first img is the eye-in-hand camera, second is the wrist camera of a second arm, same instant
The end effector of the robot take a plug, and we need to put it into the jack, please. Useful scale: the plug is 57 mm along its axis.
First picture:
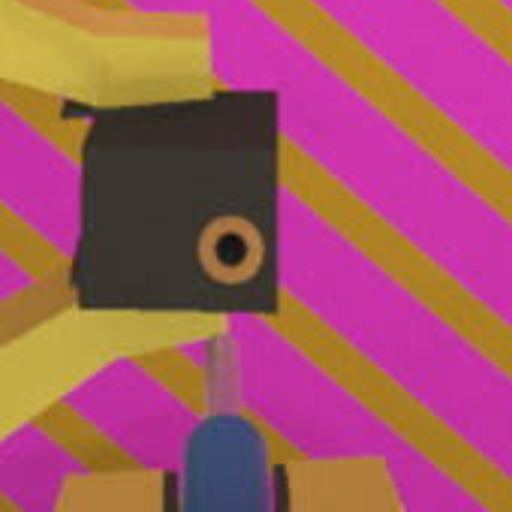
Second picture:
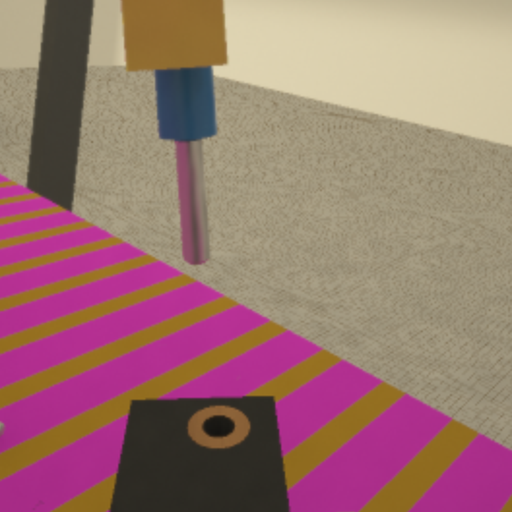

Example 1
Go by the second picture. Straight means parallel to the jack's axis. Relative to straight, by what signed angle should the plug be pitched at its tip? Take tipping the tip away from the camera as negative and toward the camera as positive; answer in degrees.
-4°
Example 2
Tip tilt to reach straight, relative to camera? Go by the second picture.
4° away from the camera.
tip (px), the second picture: (197, 261)
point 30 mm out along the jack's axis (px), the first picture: (219, 394)
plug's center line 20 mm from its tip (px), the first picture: (225, 474)
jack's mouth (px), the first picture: (231, 249)
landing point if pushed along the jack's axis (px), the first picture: (230, 238)
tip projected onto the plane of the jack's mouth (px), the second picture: (208, 427)
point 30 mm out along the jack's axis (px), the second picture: (205, 219)
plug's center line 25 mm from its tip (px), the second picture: (184, 86)
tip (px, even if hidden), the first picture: (221, 346)
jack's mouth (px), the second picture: (218, 426)
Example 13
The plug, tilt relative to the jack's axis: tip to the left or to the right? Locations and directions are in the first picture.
left
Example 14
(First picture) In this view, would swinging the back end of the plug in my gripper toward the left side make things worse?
No
